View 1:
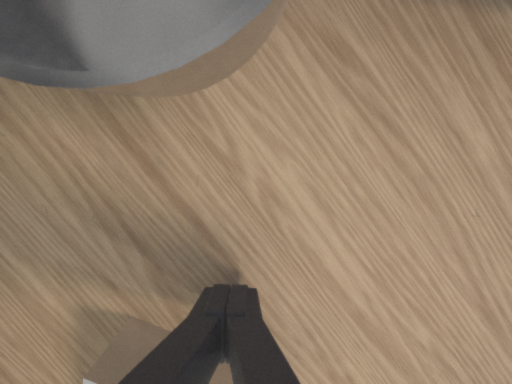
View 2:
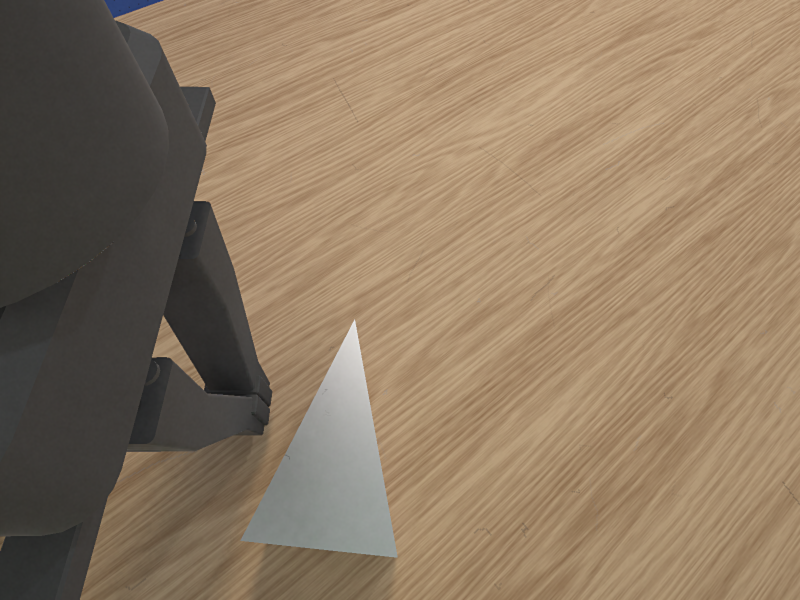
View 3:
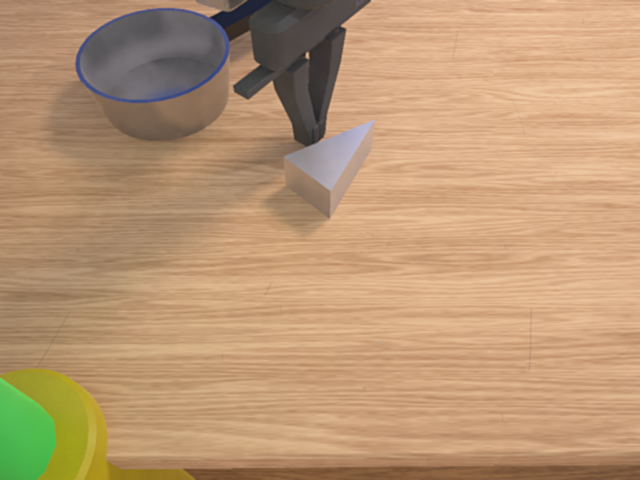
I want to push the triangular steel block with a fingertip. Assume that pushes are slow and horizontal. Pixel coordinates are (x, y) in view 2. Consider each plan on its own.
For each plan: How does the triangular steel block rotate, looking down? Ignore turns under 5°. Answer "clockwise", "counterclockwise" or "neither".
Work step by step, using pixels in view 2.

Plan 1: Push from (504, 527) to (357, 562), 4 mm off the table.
Center of mass: (338, 467)
Looking along the push, its line passes 30 mm left of the center of mass.
Pushing on the left turns it clockwise.
Answer: clockwise

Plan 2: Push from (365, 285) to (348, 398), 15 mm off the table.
Center of mass: (338, 467)
The line of the push goes through the center of mass.
That leaves almost no lever to turn it.
Answer: neither
